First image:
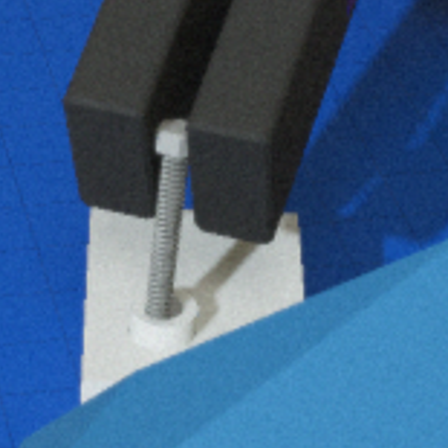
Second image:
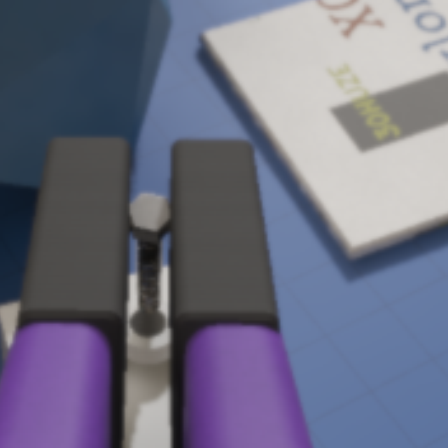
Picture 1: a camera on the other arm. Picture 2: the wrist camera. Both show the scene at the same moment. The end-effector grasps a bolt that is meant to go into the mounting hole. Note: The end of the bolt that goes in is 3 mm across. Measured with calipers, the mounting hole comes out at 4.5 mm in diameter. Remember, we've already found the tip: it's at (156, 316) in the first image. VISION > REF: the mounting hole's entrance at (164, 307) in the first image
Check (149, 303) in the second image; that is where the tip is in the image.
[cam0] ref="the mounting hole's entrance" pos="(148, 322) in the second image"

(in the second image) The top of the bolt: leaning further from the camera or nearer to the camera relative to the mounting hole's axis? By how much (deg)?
10 degrees nearer
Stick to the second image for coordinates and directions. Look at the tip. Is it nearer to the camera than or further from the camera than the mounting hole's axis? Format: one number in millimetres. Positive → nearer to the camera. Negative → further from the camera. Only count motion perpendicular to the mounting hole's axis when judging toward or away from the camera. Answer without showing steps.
-2.5
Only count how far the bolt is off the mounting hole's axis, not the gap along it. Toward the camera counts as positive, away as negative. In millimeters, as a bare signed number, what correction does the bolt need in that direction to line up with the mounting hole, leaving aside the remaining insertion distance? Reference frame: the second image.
2.5
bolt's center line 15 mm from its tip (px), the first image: (172, 187)
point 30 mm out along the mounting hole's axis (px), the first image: (181, 61)
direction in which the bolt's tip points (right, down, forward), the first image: [-0.08, 0.81, 0.57]
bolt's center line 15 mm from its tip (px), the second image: (149, 242)
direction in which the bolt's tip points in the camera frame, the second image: [0.00, 0.54, 0.84]
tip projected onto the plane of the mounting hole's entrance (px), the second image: (149, 305)
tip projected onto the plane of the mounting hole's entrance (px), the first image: (156, 319)
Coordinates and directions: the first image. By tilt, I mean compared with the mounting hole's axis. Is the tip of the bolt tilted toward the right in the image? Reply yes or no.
no
